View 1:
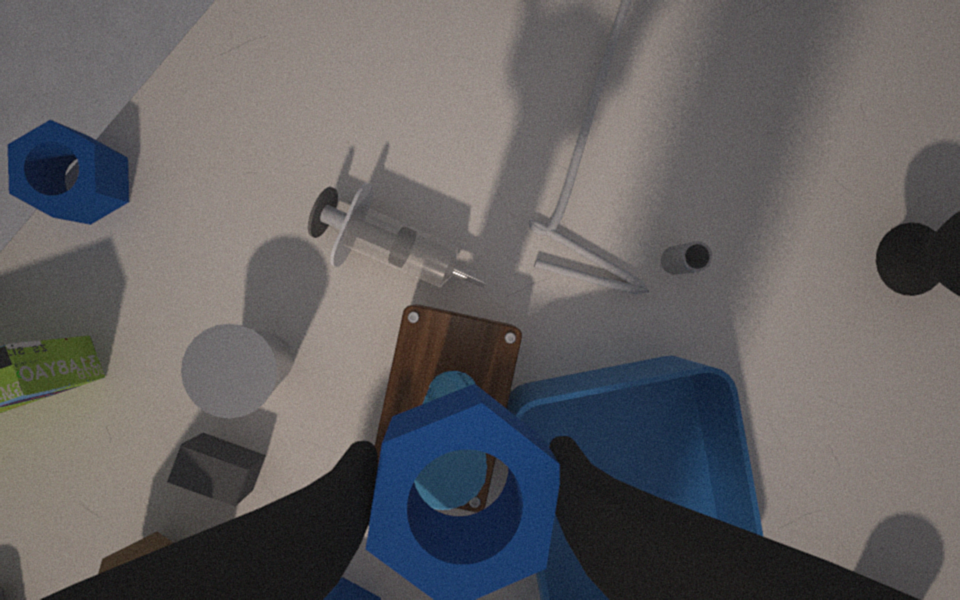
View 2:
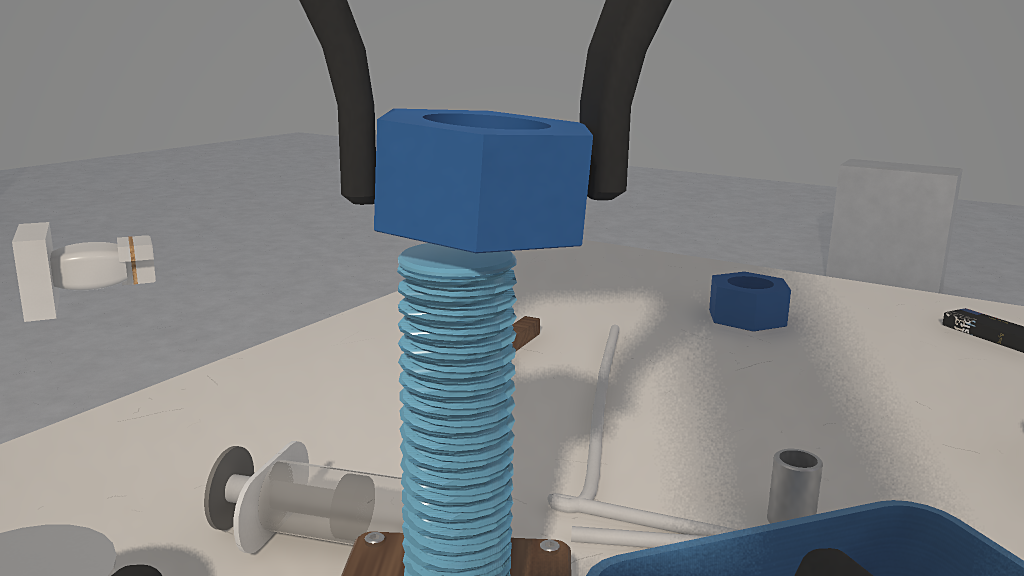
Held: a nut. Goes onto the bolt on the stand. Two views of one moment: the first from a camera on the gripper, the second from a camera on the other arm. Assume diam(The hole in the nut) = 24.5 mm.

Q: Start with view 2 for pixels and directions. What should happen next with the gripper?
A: Tilt the nut's tail end 3 degrees to the left, pivoting on its leading end. Shift the nut 4.5 mm to the left and 2.3 mm nearer to the camera. Then push it straight on.
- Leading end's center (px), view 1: (460,468)
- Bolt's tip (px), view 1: (443,468)
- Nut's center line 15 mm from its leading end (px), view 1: (464,495)
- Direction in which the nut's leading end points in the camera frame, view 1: [-0.08, -0.02, 1.00]
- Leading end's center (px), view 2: (480,226)
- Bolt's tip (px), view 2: (457,254)
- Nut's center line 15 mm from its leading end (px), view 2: (485,149)
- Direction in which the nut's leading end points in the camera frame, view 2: [-0.08, 0.96, 0.28]
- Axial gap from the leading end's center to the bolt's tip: 5.1 mm
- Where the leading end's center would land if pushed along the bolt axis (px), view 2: (479,251)
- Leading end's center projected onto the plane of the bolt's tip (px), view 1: (461,461)
